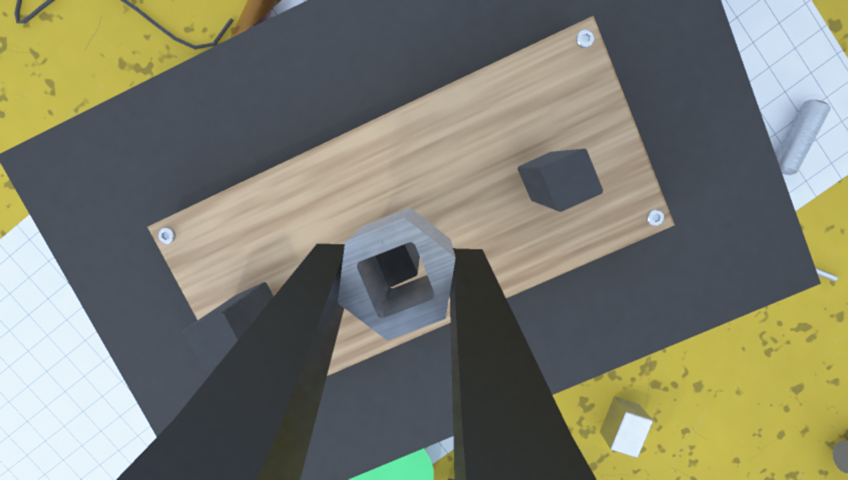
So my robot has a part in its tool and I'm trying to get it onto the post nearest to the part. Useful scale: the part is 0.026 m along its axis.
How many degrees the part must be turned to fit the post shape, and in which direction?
3° counterclockwise
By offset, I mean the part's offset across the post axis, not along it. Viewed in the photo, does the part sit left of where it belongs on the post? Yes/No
No
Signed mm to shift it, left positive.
4.3 mm
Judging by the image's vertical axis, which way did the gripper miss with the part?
Up
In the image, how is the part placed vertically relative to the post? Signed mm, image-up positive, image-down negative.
+2.0 mm
